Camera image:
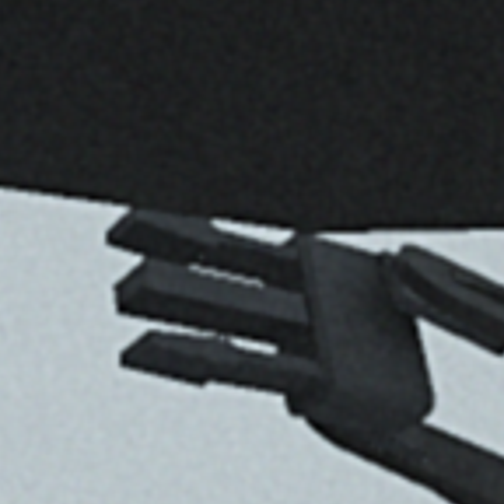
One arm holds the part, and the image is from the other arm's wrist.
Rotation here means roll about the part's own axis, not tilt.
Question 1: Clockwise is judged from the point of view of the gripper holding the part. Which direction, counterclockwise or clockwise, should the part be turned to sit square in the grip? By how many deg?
Clockwise, 27 deg
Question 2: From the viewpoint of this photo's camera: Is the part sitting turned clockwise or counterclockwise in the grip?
Clockwise
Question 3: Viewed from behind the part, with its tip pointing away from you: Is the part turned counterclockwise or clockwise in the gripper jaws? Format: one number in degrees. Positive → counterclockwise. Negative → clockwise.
27
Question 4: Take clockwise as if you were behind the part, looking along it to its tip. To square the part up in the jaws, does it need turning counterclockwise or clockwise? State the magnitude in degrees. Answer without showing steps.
Clockwise, 27 deg
